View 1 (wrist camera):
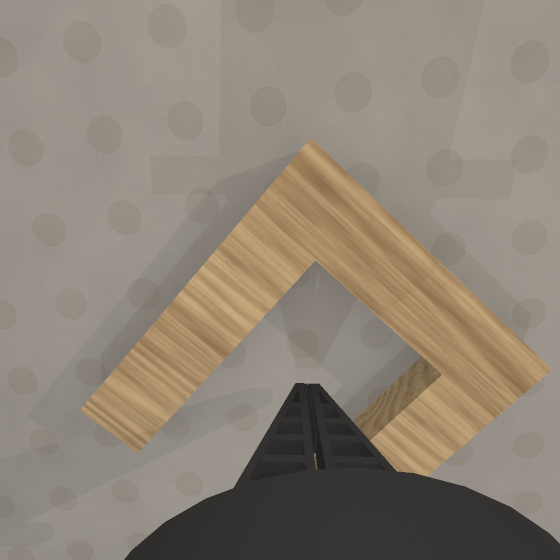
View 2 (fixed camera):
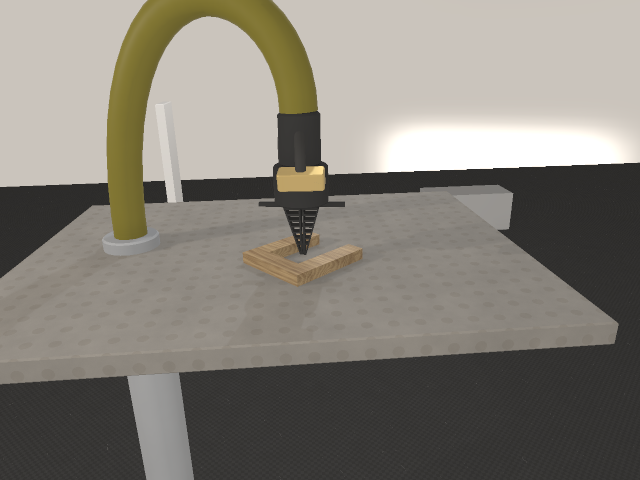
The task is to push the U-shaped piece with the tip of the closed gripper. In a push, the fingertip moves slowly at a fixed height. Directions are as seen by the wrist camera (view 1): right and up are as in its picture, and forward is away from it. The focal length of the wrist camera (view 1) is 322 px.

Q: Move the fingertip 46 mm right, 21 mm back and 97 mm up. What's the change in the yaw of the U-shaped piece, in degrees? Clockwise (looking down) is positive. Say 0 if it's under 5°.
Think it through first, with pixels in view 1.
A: The push goes from (307, 391) to (443, 132).
In view 1, it goes mostly up.
The center of mass is at (325, 362).
The push's line passes through the center of mass.
Pushing up, through the center of mass, slides it with almost no turn.
Answer: 0
